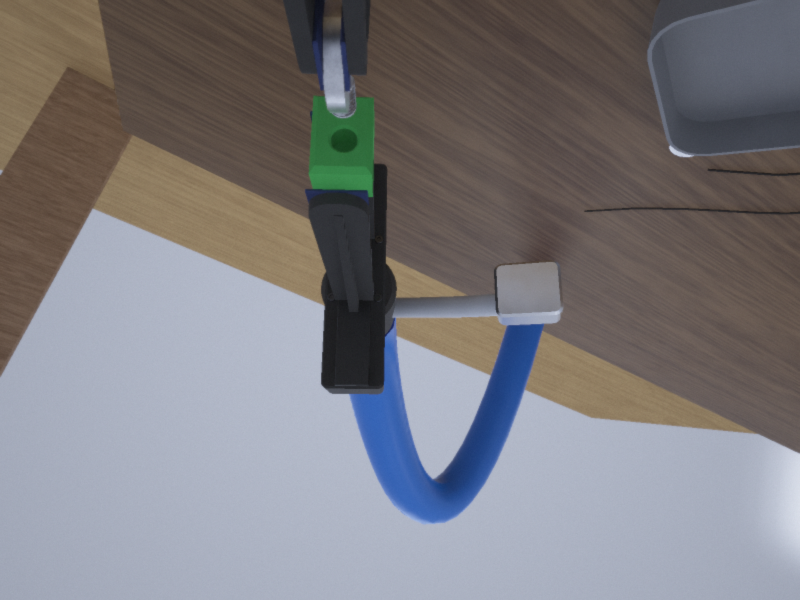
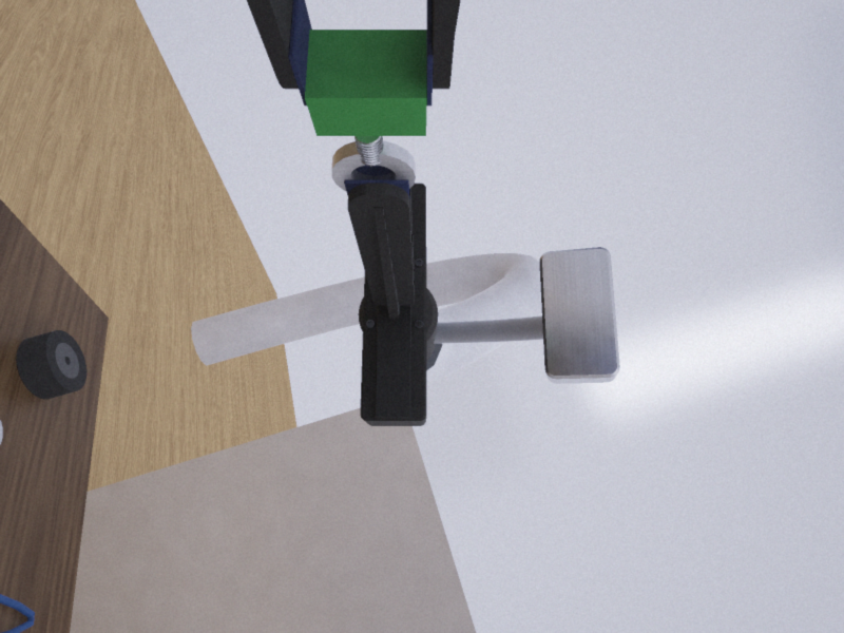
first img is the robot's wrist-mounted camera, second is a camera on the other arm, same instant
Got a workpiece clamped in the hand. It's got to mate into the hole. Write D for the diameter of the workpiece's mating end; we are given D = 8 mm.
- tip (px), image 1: (343, 107)
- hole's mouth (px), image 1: (344, 138)
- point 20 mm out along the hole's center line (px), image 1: (338, 95)
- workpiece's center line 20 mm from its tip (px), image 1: (337, 57)
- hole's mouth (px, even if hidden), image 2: (383, 111)
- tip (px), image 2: (367, 131)
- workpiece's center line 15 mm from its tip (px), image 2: (372, 162)
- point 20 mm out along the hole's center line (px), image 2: (388, 155)
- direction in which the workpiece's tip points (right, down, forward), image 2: [0.00, -0.28, -0.96]
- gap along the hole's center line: 8.5 mm
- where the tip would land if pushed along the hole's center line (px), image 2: (364, 111)
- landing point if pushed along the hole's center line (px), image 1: (345, 125)
